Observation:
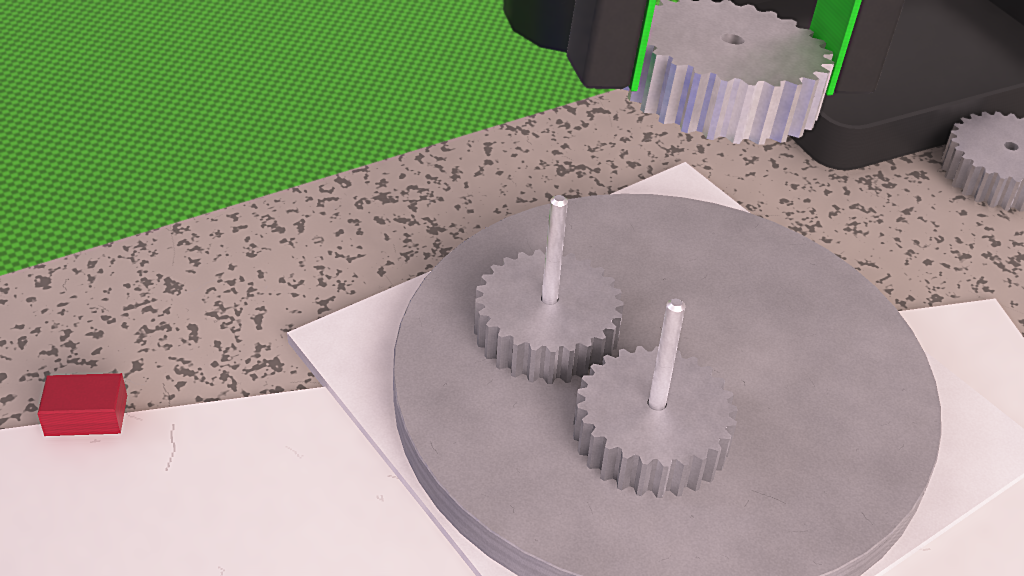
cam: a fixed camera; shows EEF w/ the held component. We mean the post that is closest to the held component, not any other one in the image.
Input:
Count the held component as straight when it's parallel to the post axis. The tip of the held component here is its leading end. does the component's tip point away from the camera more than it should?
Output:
no
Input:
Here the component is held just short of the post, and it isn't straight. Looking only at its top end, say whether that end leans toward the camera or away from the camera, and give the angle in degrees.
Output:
Away from the camera, 9°
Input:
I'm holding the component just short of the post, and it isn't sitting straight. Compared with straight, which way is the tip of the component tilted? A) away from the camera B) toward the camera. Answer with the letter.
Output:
B
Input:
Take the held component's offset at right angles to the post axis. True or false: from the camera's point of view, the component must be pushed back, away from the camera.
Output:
False
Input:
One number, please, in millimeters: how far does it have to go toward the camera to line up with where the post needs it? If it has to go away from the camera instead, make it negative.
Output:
+1 mm
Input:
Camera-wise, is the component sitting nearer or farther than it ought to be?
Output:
farther
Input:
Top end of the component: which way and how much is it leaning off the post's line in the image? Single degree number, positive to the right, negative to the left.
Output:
3°
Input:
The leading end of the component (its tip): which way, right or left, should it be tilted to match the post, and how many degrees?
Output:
Right, 3°
